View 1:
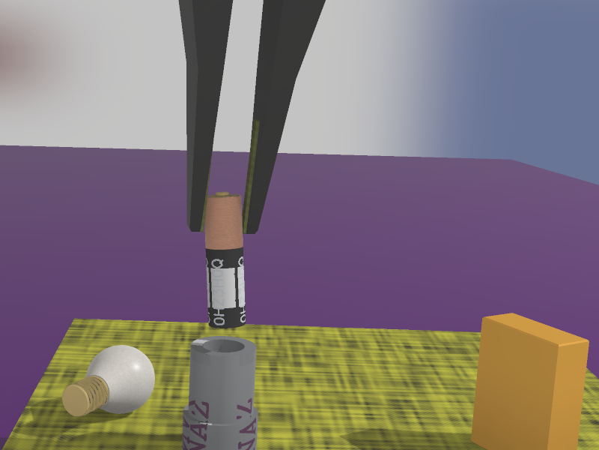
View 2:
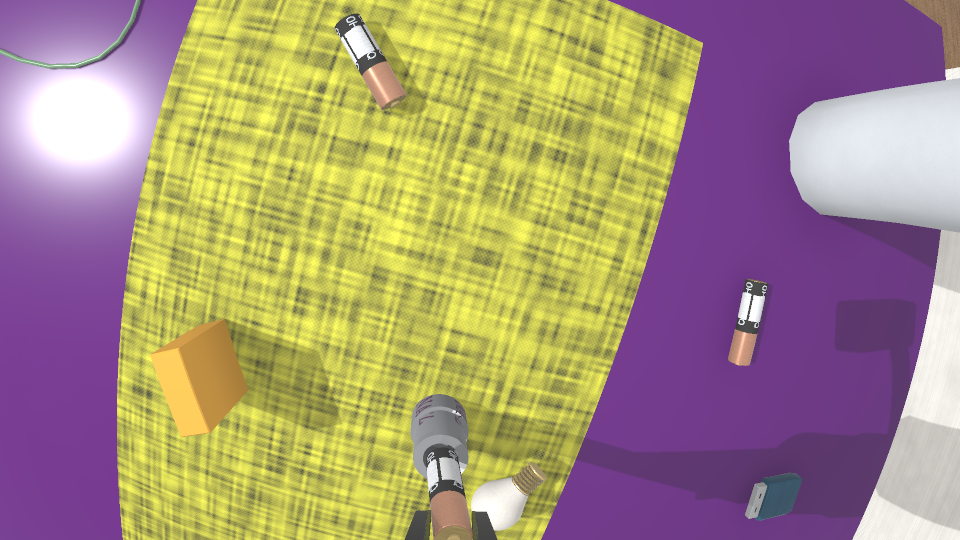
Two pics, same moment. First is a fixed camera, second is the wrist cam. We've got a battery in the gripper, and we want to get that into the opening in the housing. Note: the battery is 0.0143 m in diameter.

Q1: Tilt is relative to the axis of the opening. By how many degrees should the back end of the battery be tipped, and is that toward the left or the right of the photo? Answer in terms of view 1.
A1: 5°, toward the right.

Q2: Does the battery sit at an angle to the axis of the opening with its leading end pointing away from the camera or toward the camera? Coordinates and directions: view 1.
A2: Toward

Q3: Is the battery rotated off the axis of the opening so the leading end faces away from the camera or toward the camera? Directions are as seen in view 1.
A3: Toward

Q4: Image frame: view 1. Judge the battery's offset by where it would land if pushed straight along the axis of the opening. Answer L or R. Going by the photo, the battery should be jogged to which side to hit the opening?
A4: L

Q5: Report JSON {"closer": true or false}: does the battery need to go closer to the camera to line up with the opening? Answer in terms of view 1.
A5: {"closer": false}

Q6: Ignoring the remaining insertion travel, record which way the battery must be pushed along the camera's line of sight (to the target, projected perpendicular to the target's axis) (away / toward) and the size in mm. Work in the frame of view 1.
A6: Away, 5.0 mm
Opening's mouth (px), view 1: x=223, y=345
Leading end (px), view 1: x=227, y=325
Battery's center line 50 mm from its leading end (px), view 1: x=222, y=195
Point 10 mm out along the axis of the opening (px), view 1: x=224, y=321
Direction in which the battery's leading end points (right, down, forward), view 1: [0.03, 0.99, 0.11]
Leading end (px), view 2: x=442, y=460
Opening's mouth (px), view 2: x=440, y=458
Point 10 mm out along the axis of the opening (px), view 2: x=441, y=469
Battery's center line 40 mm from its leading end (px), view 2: x=450, y=520
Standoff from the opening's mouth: 10.0 mm
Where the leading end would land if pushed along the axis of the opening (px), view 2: x=441, y=449
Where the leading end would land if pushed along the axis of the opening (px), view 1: x=226, y=349

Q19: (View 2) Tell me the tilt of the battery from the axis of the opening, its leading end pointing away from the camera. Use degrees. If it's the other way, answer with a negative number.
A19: -6

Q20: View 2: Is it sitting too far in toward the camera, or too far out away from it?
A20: Too far in toward the camera
